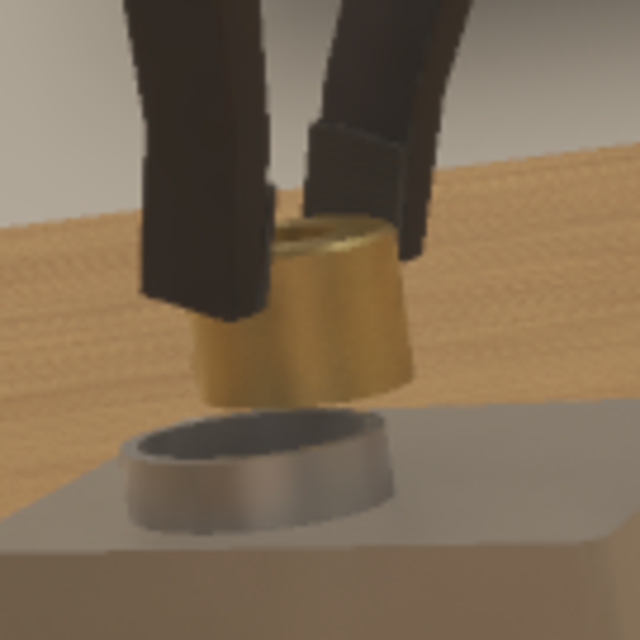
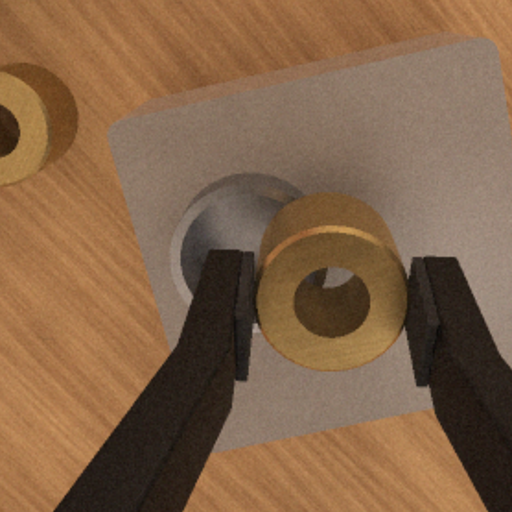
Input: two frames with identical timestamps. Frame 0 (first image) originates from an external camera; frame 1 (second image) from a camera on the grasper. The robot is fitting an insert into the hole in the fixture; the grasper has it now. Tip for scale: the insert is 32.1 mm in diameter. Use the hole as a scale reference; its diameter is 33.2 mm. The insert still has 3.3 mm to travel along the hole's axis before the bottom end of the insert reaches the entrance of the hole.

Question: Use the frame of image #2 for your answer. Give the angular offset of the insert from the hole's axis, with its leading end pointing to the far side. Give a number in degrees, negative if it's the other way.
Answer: -1
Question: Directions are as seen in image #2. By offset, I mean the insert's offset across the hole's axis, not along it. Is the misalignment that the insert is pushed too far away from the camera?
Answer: No
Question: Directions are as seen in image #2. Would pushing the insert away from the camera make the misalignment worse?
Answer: No
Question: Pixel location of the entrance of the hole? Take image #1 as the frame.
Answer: (251, 434)
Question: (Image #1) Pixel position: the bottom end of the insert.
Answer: (305, 386)
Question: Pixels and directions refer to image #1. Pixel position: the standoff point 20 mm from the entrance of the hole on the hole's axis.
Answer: (231, 298)
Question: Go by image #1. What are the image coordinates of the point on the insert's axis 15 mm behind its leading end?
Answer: (291, 287)
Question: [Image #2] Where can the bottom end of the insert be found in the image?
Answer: (327, 257)
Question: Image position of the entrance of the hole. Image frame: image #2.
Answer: (249, 260)
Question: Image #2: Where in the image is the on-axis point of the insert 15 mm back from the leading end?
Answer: (330, 285)
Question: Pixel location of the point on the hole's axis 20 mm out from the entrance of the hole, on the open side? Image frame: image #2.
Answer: (243, 297)
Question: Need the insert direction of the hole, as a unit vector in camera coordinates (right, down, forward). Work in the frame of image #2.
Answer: [-0.01, -0.22, 0.98]
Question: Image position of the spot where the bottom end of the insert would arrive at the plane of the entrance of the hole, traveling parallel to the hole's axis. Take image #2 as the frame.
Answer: (326, 252)
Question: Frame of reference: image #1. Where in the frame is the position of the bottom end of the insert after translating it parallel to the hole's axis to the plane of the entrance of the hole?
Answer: (308, 407)
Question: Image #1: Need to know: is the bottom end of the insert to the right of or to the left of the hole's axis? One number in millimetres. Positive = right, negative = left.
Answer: +8.8
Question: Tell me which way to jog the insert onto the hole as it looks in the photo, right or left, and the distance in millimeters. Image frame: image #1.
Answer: Left, 8.8 millimeters
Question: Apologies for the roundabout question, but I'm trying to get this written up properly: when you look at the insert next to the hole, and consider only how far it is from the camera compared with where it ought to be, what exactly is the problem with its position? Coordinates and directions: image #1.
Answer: It's too far from the camera
